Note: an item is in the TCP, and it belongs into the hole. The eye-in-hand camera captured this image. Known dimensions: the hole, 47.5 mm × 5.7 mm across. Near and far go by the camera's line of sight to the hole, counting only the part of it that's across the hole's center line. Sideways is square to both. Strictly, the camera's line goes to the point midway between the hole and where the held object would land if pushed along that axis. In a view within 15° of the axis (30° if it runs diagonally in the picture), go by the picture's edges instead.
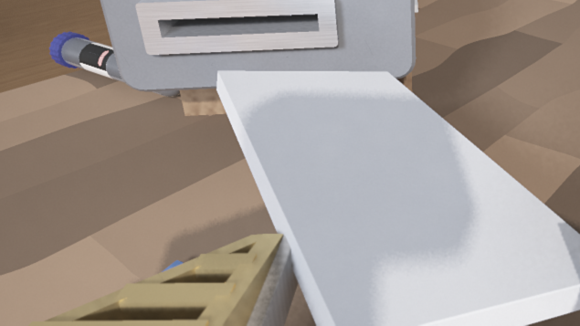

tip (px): [308, 79]
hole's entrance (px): [240, 25]
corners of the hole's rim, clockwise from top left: [157, 19], [317, 13], [319, 31], [161, 37]
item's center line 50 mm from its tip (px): [379, 166]
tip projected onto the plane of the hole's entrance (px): [316, 44]
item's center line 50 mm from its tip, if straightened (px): [282, 186]
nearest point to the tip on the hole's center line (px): [218, 58]
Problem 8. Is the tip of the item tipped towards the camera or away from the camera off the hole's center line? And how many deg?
away, 11°
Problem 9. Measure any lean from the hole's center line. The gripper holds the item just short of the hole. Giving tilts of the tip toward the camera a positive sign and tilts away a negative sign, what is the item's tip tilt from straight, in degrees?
-11°
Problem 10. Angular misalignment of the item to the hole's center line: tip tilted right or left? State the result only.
left
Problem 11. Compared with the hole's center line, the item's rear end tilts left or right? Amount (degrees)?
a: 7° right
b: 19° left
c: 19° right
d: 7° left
c
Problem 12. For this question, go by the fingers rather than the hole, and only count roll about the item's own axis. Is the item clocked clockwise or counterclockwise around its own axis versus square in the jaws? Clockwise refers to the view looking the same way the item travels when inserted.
clockwise
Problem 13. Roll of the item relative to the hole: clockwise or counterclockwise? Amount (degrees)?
clockwise, 12°
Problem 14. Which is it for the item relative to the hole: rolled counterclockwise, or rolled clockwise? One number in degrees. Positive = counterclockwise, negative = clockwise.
-12
